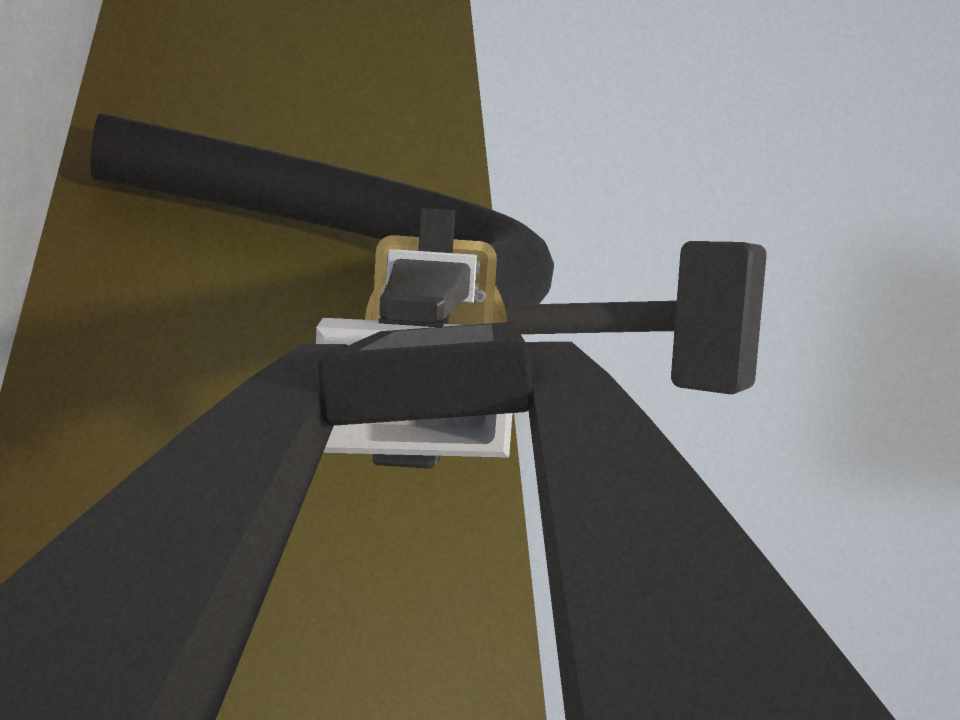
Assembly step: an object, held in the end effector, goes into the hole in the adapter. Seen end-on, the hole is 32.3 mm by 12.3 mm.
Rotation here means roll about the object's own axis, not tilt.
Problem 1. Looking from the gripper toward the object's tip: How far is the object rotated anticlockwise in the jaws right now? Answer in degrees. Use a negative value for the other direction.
+3

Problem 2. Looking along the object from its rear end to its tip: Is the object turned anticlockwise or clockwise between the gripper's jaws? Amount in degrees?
3° anticlockwise

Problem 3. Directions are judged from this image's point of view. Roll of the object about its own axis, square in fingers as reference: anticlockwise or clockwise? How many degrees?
3° anticlockwise

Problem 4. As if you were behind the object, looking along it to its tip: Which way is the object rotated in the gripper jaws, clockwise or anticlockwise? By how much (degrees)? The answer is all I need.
3° anticlockwise
